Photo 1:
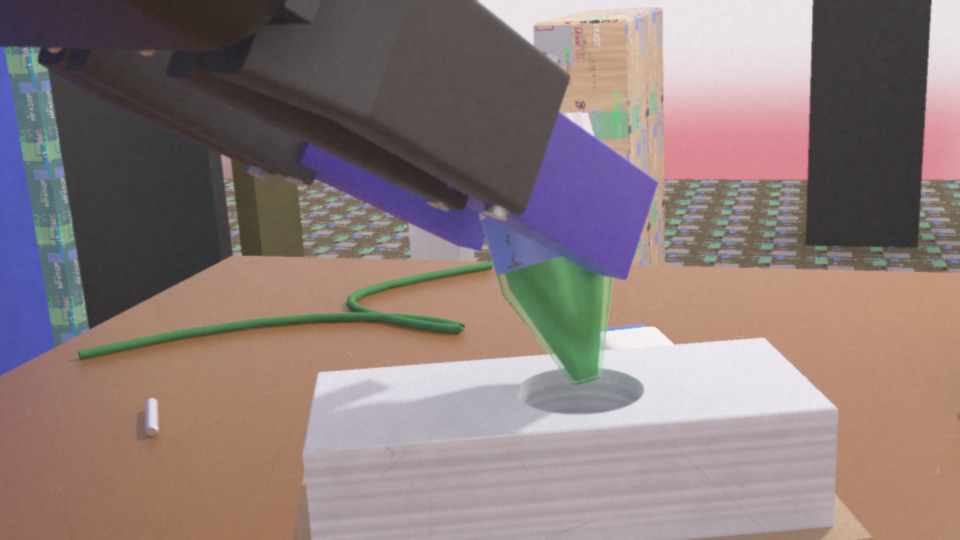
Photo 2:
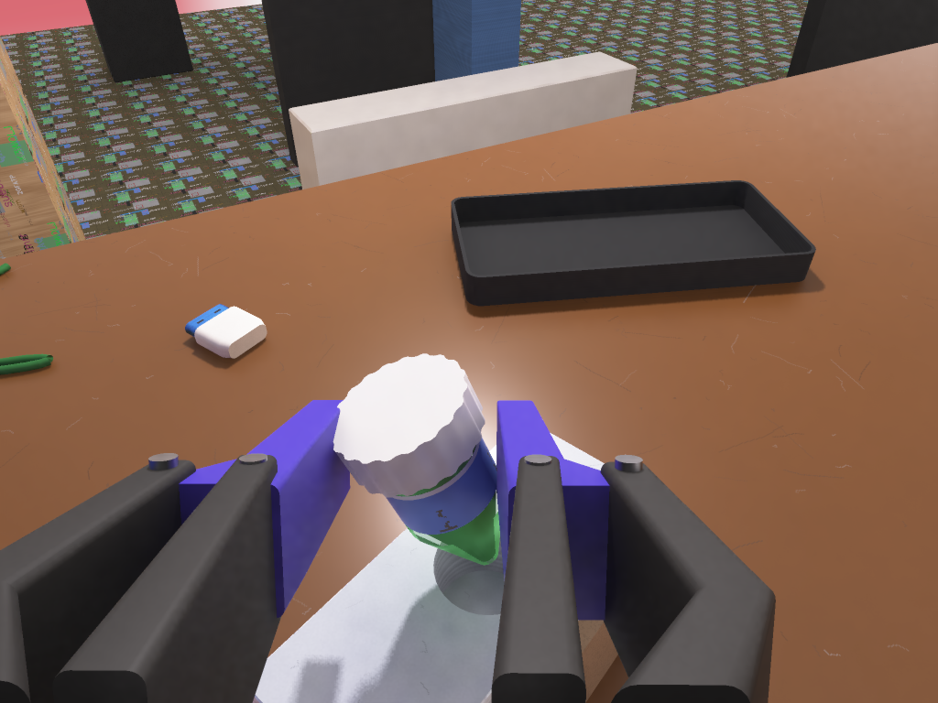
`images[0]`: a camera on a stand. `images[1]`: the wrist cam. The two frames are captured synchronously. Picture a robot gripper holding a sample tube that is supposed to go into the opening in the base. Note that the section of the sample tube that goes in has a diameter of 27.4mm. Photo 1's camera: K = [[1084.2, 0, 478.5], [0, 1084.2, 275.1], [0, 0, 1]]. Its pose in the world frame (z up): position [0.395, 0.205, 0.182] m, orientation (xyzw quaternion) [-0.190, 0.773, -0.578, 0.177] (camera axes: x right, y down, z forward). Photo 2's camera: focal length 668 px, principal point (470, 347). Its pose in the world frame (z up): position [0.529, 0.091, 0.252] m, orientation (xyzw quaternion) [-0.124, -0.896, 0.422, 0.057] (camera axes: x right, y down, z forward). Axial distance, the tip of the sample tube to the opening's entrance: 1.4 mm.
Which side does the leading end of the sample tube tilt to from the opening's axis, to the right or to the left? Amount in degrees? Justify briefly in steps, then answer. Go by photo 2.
Leading end at (486, 554)
50 mm back along its center line: (414, 433)
If it were straight, that would be at (489, 429)
The difference has a component of 75.9 px to the left
At about 4.29 px/mm, that's 75.9 / 4.29 = 17.7 mm
Its tail end leans asin(17.7 / 50) = 21° that way, so its leading end points to the right
Final answer: 21° right
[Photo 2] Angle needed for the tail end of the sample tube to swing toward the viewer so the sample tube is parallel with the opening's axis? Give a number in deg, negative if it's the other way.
+1
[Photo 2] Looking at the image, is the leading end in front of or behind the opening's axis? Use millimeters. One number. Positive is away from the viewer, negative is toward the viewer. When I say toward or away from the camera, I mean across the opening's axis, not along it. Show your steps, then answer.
Photo 2: leading end at (486, 554), opening at (487, 564)
Photo 1: leading end at (586, 381), opening at (580, 389)
Let g be the gap along the axis, d the offset away from photo 2's camera, and s the offset to the right in photo 2
s ≈ -0.1 mm
In photo 2 it looks 2.8 mm out along the axis: 0.54 g + 0.84 d = 2.8
In photo 1 it looks 2.0 mm out along the axis: 0.93 g + 0.27 d - 0.26 s = 2.0
Solving: g = 1.4 mm, d = 2.4 mm
Final answer: +2.4
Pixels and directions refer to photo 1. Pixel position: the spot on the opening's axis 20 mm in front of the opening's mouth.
(577, 307)
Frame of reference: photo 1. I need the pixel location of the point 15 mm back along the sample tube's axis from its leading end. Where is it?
(569, 319)
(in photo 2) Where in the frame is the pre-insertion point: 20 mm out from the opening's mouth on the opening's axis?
(488, 520)
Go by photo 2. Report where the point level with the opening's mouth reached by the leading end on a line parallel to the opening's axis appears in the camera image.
(486, 556)
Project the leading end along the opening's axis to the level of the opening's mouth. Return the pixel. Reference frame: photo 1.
(586, 386)
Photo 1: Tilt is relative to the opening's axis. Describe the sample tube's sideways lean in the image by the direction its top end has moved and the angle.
Left, 14°
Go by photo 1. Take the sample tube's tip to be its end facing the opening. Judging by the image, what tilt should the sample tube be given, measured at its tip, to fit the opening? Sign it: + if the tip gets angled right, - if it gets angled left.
-14°
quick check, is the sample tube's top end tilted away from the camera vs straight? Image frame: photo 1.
yes
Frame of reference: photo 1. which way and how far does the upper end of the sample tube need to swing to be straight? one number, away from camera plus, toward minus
-15°
